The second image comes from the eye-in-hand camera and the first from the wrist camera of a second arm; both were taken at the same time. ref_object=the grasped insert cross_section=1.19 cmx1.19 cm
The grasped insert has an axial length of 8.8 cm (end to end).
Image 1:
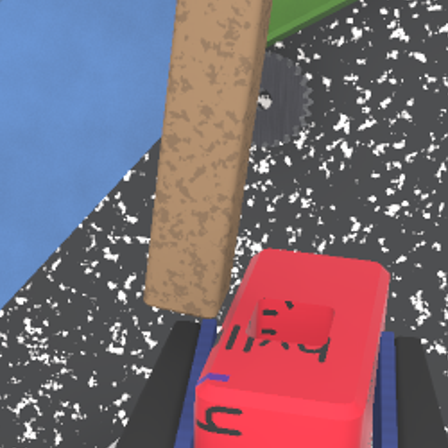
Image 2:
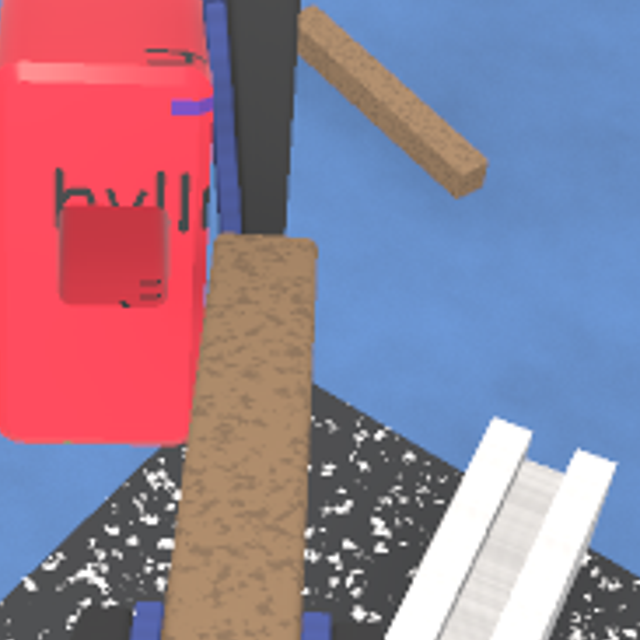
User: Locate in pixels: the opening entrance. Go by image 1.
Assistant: x=291, y=321
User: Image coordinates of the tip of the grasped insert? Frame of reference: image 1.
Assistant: x=187, y=297
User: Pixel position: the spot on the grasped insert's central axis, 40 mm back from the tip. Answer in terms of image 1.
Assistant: x=218, y=59
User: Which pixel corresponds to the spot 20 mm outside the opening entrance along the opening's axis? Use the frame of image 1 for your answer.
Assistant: x=299, y=206
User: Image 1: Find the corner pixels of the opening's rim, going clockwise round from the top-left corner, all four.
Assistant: x=259, y=297, x=336, y=307, x=325, y=347, x=243, y=336
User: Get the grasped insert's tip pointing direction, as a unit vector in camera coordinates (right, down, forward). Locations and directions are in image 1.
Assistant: [-0.16, 0.88, 0.46]
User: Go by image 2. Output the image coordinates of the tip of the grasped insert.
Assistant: x=264, y=279
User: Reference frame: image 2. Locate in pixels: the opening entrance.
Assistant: x=113, y=256
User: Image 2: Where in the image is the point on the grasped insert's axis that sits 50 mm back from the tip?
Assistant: x=244, y=507
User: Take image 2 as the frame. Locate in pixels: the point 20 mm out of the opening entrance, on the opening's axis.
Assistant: x=113, y=337
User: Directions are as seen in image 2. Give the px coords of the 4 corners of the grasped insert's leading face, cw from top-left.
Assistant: x=221, y=235, x=311, y=241, x=305, y=322, x=217, y=316
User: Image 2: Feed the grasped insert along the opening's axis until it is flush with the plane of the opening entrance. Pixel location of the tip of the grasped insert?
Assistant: x=263, y=276
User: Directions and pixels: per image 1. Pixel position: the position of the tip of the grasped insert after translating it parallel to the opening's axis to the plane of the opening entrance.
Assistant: x=186, y=300
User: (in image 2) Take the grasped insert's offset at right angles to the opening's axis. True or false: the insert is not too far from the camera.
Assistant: False
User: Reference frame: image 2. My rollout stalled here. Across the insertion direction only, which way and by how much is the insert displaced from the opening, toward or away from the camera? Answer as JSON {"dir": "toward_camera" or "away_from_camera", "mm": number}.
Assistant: {"dir": "away_from_camera", "mm": 4}
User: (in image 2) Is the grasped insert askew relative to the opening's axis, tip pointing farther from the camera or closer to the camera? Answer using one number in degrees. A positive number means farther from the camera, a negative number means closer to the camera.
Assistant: 0
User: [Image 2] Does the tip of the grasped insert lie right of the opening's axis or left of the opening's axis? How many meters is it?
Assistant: Right, 0.017 m
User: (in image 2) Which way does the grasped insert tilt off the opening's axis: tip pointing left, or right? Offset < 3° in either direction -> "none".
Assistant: Right
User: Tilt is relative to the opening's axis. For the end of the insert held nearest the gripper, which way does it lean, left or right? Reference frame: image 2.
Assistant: left
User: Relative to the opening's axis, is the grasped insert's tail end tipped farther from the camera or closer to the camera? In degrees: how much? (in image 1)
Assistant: Closer, 1°
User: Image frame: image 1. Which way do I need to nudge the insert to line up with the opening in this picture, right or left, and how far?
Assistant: Right, 17 mm
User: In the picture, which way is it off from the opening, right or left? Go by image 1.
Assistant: left
